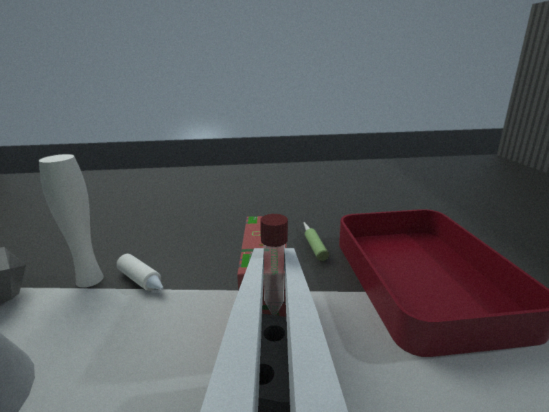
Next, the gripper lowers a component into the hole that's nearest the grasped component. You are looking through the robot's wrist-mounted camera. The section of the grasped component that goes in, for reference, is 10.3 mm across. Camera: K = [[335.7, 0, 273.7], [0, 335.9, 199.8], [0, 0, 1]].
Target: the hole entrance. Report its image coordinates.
[274, 333]
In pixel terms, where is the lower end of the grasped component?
[274, 313]
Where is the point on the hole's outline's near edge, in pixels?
[274, 341]
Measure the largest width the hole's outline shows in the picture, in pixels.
22 px
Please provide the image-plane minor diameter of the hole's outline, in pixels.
16 px
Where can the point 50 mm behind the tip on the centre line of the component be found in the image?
[274, 229]
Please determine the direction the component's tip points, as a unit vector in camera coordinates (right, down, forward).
[0.00, 0.92, 0.39]
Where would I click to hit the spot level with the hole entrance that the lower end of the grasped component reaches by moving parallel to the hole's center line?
[274, 329]
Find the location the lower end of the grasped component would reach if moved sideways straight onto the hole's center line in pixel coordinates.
[273, 317]
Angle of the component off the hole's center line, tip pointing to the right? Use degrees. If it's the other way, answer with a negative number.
-1
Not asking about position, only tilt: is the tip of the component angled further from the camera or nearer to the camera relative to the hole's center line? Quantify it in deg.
Further, 1°
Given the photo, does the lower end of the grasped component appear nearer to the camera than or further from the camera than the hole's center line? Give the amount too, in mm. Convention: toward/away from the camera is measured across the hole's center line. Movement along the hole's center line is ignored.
Further, 2.8 mm
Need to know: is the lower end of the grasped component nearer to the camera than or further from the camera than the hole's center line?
Further
